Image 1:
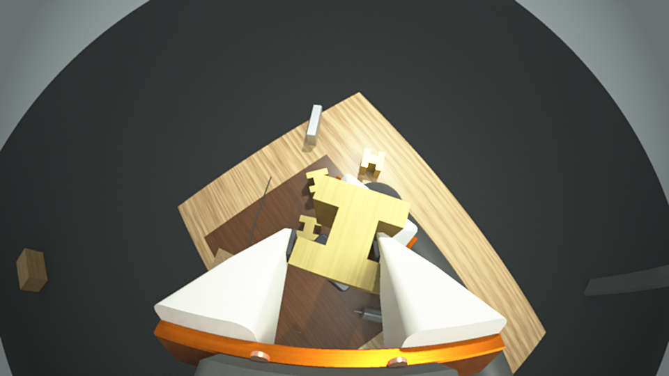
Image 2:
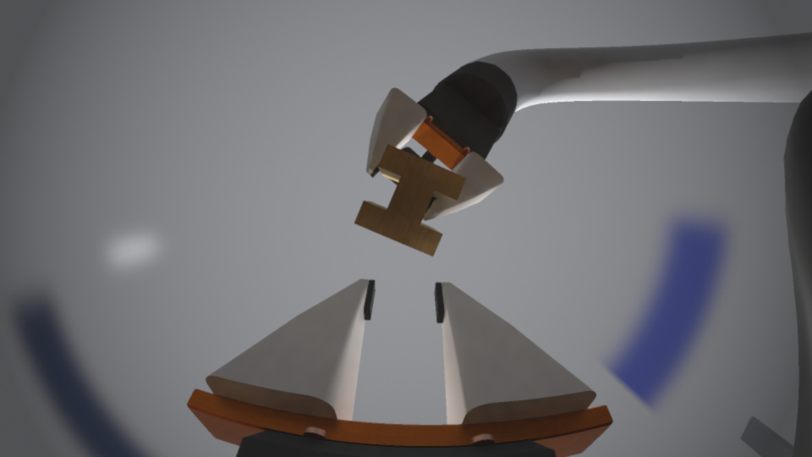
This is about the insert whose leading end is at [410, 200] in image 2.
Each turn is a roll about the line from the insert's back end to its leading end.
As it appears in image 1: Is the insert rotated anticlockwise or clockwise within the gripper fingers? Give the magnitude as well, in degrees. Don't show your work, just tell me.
Clockwise, 17 degrees
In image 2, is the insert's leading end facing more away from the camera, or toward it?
Toward
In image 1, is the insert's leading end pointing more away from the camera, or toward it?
Away
